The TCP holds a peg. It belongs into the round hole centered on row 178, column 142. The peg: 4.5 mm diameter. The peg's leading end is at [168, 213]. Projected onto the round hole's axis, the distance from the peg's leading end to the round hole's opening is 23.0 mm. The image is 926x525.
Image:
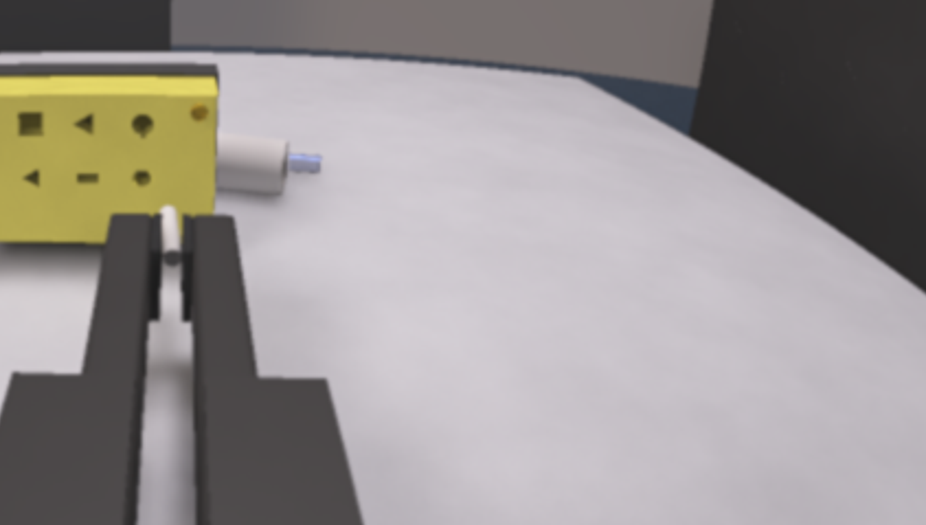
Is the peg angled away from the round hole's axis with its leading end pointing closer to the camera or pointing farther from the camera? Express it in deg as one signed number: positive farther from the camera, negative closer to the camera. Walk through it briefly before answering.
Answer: Leading end at [168, 213]
30 mm back along its center line: [171, 251]
If it were straight, that would be at [167, 260]
The difference has a component of 9.2 px closer to the camera
At about 3.71 px/mm, that's 9.2 / 3.71 = 2.5 mm
Its rear end leans asin(2.5 / 30) = 5° that way, so its leading end points farther from the camera
Final answer: 5

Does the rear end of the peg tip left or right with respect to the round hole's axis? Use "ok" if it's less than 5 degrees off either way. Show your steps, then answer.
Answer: Leading end at [168, 213]
30 mm back along its center line: [171, 251]
If it were straight, that would be at [167, 260]
The difference has a component of 3.4 px right
At about 4.11 px/mm, that's 3.4 / 4.11 = 0.8 mm
Its rear end leans asin(0.8 / 30) = 2° that way, so its leading end points left
Final answer: ok

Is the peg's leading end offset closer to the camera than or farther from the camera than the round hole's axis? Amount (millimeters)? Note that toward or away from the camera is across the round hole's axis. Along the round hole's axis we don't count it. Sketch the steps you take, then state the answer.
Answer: Leading end at [168, 213], round hole at [142, 178]
Gap along the axis ≈ 23.0 mm
Pushed straight in, it lands at [168, 184]
Its miss has a component of 4.9 px farther from the camera
Scale that way ≈ 3.08 px/mm
Offset = 4.9 / 3.08 = 1.6 mm
Final answer: 1.6 mm farther

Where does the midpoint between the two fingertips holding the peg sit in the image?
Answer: [171, 247]
